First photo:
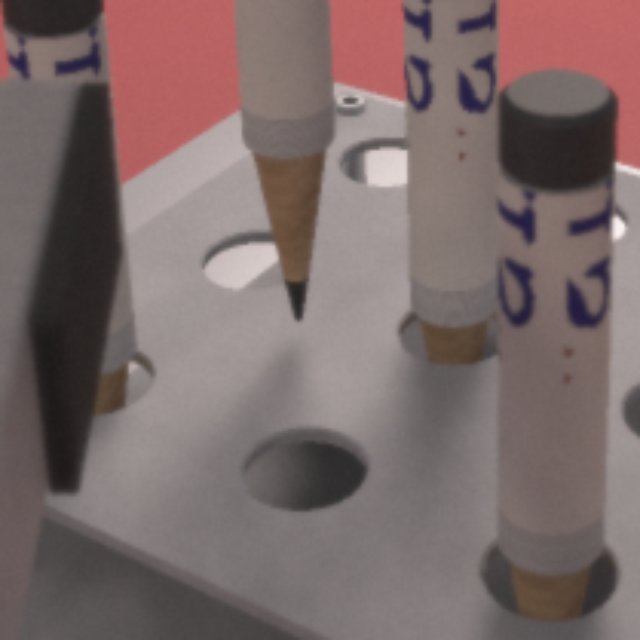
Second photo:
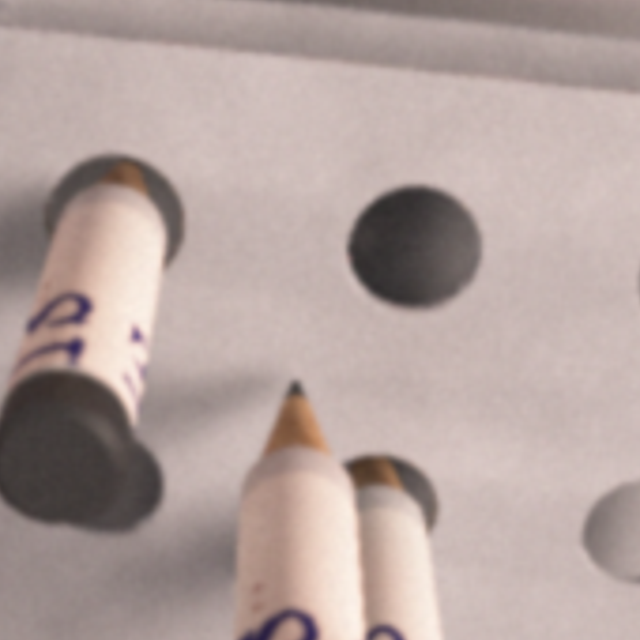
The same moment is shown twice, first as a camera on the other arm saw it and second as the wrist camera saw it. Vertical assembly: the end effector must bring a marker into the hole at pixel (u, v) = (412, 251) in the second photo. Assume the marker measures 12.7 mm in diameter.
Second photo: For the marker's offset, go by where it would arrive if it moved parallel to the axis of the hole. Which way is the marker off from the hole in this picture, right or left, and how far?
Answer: Left, 15.8 mm
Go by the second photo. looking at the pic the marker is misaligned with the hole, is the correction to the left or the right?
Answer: to the right
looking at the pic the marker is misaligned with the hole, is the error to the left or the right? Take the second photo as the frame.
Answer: to the left
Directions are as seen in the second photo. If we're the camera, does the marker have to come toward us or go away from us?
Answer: toward us
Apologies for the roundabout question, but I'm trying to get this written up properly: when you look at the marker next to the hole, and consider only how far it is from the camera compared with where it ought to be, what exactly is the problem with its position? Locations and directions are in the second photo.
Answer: It's too far from the camera
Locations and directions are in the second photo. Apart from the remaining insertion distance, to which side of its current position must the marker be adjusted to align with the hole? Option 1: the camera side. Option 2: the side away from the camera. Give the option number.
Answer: 1
